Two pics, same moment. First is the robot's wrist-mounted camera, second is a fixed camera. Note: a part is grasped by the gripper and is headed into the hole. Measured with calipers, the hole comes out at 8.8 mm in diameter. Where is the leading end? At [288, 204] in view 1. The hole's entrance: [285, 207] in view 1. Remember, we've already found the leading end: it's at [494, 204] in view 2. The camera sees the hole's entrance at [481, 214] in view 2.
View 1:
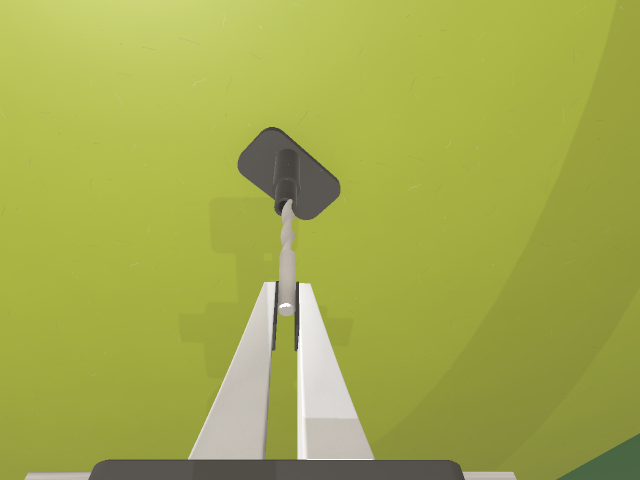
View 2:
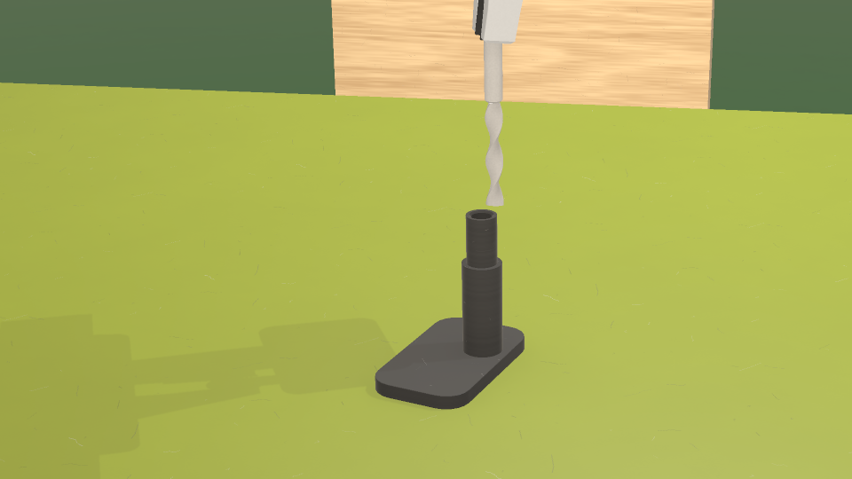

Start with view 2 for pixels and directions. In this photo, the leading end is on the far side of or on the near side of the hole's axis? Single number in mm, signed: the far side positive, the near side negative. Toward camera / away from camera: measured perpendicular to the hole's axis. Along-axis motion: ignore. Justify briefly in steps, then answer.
View 2: leading end at [494, 204], hole at [481, 214]
View 1: leading end at [288, 204], hole at [285, 207]
Let g be the gap along the axis, d the offset away from view 2's camera, and s the offset to the right in view 2
s ≈ 5.6 mm
In view 2 it looks 4.1 mm out along the axis: 0.93 g + 0.36 d = 4.1
In view 1 it looks 1.6 mm across the axis (right is positive): -0.97 d + 0.24 s = 1.6
Solving: g = 4.5 mm, d = -0.3 mm
Final answer: -0.3
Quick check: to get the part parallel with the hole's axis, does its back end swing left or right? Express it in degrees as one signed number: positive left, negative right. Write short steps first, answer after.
Leading end at [494, 204]
50 mm back along its center line: [493, 87]
If it were straight, that would be at [494, 87]
The difference has a component of 0.7 px left
At about 2.51 px/mm, that's 0.7 / 2.51 = 0.3 mm
Its back end leans asin(0.3 / 50) = 0° that way
Final answer: 0
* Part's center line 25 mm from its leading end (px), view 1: [288, 230]
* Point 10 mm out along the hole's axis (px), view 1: [285, 217]
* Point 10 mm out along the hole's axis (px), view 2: [481, 191]
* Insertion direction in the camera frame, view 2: [0.02, 0.93, 0.37]
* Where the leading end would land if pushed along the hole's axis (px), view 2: [494, 214]
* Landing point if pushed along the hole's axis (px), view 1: [288, 199]
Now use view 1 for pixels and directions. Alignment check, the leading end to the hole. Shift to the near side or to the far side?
Far side
